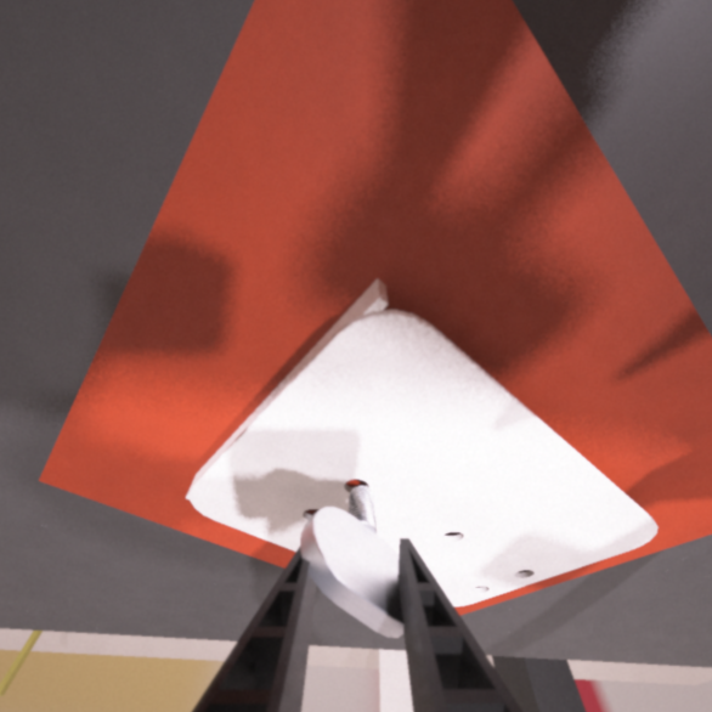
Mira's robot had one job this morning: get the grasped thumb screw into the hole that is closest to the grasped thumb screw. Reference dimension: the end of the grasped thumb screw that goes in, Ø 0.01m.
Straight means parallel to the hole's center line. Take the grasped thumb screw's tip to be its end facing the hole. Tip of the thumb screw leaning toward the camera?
No
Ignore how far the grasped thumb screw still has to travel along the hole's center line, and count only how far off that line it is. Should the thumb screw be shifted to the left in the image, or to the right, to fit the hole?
It should be shifted to the left.
